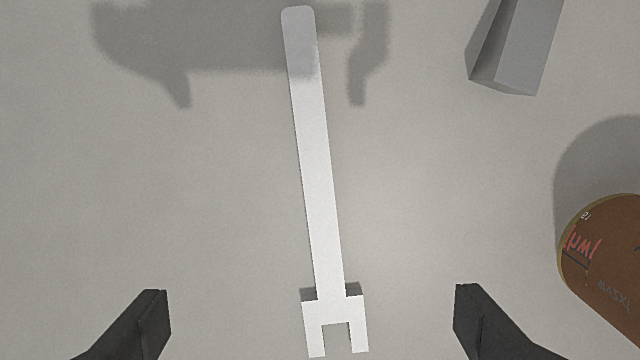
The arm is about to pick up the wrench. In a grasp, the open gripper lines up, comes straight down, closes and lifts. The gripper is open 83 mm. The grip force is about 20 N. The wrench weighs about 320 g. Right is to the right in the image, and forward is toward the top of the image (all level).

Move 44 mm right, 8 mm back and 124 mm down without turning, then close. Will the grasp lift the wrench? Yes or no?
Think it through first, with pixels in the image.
Open fingertips: [316, 207] and [458, 205]
Their height above the table: 6 mm
Way in: a finger hits the wrench at [314, 197].
Answer: No
